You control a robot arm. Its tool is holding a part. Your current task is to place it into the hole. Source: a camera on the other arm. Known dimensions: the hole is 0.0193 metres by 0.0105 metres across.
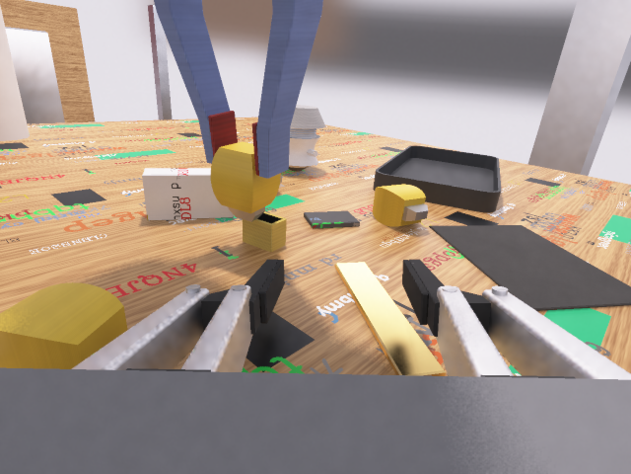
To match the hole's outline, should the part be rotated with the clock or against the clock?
with

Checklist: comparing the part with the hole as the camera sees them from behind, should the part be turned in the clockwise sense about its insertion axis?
Yes

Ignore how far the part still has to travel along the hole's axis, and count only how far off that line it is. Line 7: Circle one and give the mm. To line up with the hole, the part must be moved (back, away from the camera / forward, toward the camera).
Back, away from the camera, 5.7 mm

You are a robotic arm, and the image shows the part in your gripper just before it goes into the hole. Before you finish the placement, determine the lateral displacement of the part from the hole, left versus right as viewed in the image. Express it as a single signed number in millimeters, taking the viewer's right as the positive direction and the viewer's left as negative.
-10.3 mm

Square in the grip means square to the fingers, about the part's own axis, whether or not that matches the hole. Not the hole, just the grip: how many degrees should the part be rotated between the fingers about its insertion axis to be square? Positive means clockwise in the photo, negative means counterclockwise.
6°
